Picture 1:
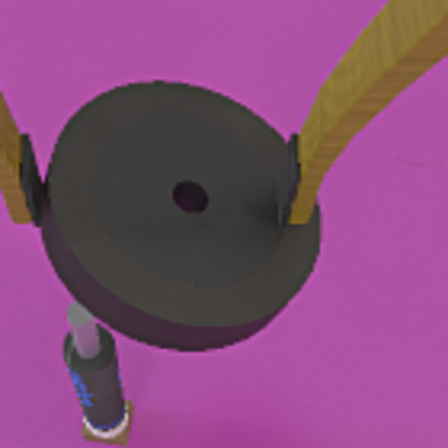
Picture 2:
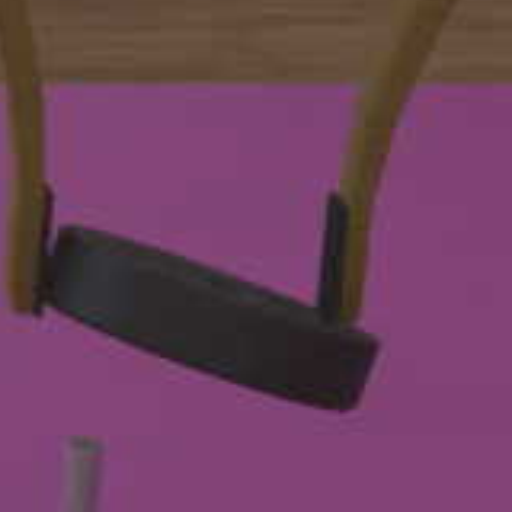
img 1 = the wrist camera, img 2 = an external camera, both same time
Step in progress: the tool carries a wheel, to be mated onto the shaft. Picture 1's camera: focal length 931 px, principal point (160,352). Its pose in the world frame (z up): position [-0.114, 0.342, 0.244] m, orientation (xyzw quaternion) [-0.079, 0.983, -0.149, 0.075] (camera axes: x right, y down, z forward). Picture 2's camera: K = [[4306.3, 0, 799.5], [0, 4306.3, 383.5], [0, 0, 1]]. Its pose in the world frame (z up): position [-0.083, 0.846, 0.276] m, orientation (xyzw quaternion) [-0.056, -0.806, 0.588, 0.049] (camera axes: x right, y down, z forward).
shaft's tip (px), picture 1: (79,312)
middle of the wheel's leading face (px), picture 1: (171,229)
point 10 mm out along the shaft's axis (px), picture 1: (74,293)
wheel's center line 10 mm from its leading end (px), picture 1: (190,197)
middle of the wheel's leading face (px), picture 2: (195,353)
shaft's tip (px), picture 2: (85,444)
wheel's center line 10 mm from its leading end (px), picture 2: (220,285)
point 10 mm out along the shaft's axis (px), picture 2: (92,373)
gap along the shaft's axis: 0.95 cm
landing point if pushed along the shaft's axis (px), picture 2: (188,419)
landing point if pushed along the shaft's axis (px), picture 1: (171,251)

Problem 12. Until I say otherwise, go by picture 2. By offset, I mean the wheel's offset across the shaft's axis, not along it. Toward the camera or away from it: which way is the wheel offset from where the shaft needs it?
Away

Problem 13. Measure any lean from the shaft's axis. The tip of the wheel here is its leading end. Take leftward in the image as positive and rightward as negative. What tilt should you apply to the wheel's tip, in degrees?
-15°

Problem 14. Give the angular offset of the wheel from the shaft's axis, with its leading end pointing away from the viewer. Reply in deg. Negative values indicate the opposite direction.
-11
